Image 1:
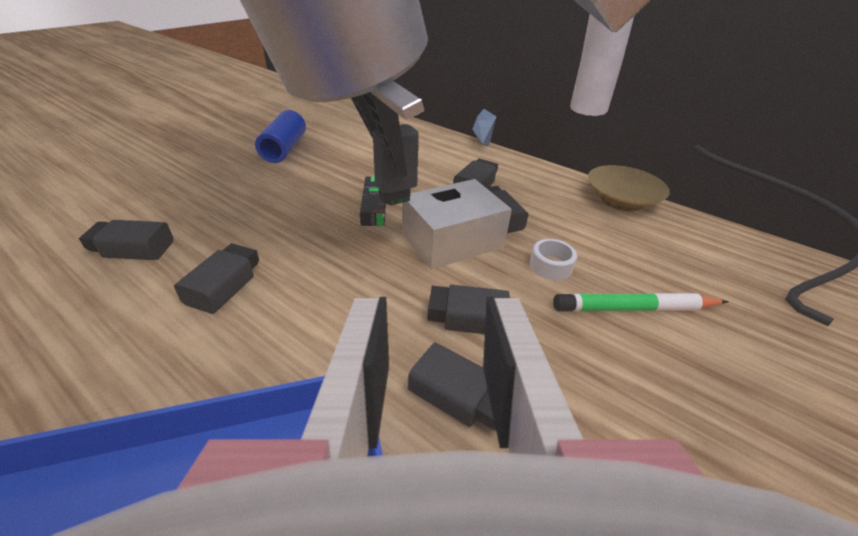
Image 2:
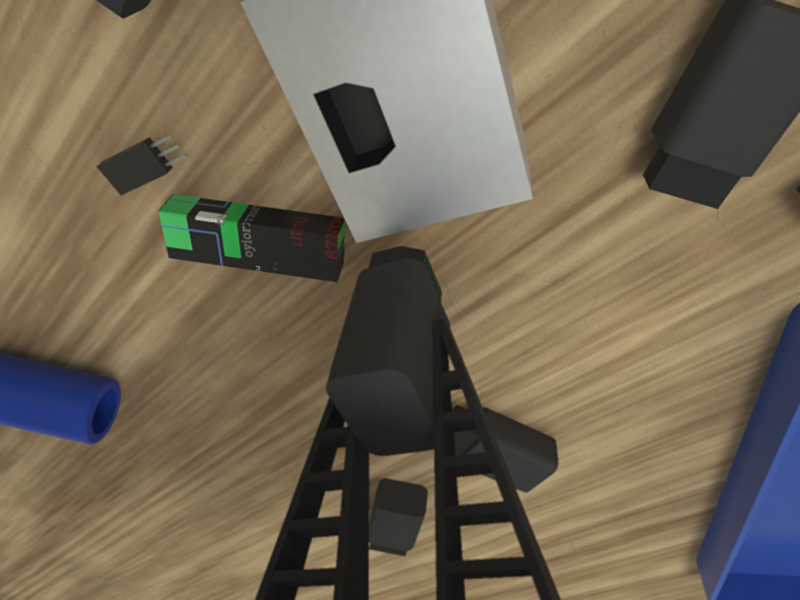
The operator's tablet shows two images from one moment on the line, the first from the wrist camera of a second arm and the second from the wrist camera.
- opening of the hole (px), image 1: x=447, y=195
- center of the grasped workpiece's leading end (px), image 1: x=396, y=198
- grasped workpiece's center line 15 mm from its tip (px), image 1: x=396, y=179
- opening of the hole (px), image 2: x=357, y=127
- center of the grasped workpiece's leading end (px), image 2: x=410, y=276
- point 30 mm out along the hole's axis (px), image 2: x=330, y=187
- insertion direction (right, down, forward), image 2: [0.12, -0.63, 0.76]
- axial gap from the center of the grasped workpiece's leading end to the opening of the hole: 6.4 mm
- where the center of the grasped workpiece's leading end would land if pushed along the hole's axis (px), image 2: x=412, y=262
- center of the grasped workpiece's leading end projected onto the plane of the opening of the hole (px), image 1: x=396, y=206
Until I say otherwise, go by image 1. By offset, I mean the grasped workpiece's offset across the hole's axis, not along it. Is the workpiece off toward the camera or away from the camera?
toward the camera
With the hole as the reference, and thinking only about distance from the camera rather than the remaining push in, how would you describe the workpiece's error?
Closer to the camera than the target
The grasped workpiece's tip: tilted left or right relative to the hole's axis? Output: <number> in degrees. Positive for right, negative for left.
0.0
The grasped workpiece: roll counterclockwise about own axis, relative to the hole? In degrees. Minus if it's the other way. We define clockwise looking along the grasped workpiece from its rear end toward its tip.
0.9
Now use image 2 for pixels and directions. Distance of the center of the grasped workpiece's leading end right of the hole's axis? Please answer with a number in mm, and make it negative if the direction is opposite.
22.8
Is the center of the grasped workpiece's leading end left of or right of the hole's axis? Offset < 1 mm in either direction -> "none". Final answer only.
right
